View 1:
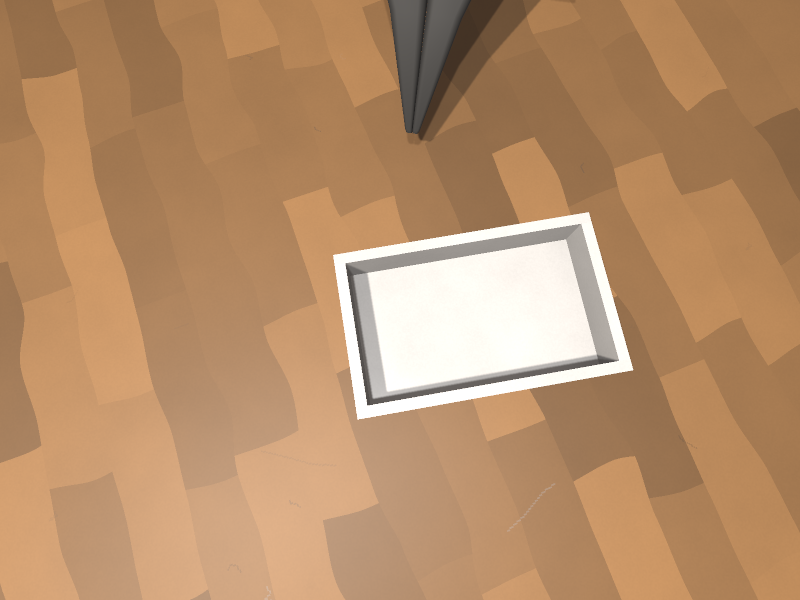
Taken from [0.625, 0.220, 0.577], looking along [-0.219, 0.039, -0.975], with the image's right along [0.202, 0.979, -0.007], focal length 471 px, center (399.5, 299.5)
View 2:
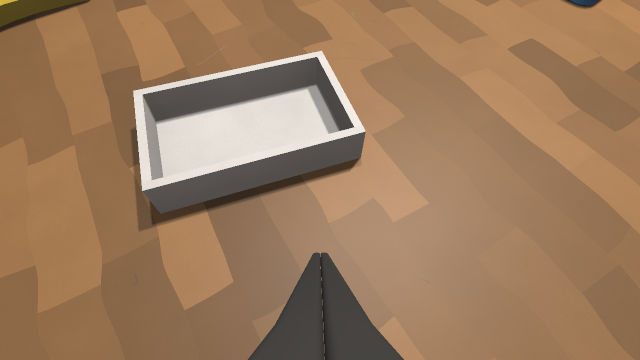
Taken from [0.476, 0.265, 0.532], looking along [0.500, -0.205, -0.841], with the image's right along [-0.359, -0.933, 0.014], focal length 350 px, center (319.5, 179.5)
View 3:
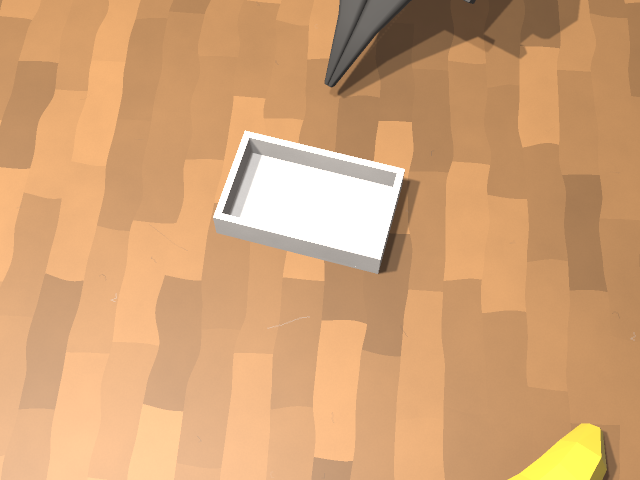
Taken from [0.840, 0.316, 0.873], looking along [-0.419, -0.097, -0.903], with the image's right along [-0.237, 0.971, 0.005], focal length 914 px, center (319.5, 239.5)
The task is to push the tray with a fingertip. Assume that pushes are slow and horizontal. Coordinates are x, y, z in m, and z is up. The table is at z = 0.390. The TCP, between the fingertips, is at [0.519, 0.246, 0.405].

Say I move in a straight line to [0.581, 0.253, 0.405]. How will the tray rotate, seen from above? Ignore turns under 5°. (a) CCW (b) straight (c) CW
b
